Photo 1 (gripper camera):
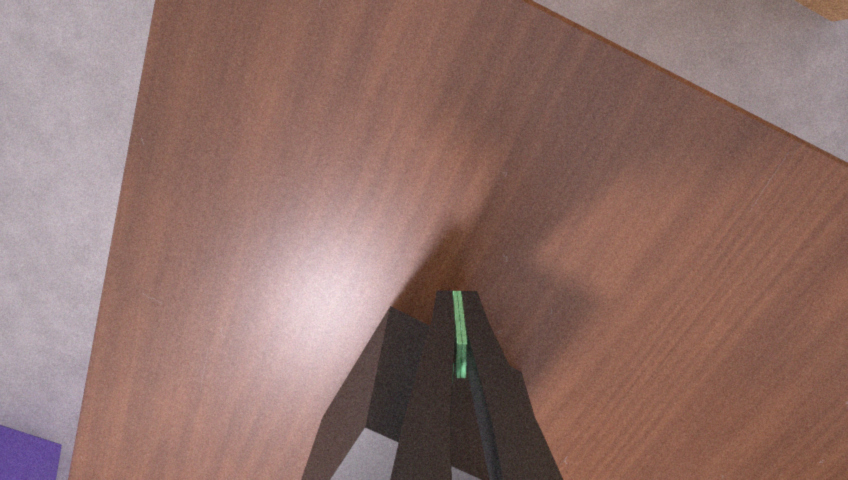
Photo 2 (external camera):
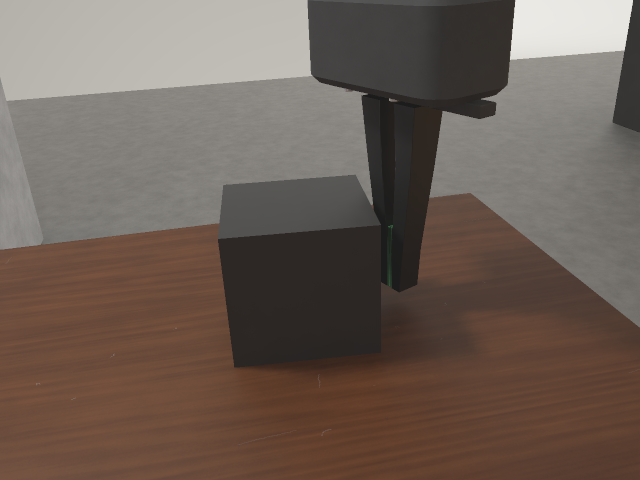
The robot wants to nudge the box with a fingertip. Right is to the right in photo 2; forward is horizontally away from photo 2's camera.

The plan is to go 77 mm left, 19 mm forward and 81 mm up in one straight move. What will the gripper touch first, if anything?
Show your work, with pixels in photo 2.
Path of the gripper's tip: (398, 282) to (257, 144)
Height above the table: 11 mm to 92 mm
After 10 mm, a finger hits the box at (358, 181).
Answer: The box
